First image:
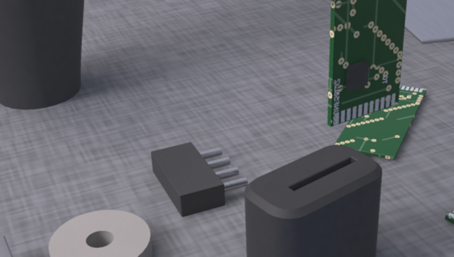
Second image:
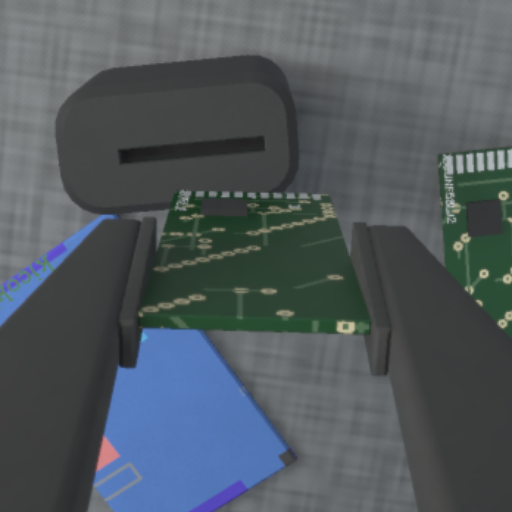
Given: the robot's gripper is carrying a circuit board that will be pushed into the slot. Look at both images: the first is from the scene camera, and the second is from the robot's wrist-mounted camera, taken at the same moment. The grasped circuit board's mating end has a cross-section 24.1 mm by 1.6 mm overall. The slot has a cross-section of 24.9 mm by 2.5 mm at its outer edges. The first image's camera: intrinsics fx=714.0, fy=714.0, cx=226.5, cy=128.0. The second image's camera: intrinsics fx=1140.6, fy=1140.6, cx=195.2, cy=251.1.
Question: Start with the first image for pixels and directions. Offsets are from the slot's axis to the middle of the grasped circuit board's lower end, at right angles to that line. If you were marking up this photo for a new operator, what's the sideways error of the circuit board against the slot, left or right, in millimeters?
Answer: Right, 10 mm

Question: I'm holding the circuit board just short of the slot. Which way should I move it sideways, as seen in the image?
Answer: Left.

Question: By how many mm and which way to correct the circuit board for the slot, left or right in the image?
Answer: 10 mm left

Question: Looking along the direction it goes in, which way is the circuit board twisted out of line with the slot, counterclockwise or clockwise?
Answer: It's twisted 7° clockwise out of line.

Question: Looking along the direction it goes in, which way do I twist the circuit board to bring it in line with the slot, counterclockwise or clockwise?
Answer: Twist it 7° counterclockwise.

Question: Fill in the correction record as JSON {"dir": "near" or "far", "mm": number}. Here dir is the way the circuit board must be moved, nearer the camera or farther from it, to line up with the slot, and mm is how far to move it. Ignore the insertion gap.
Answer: {"dir": "near", "mm": 3}
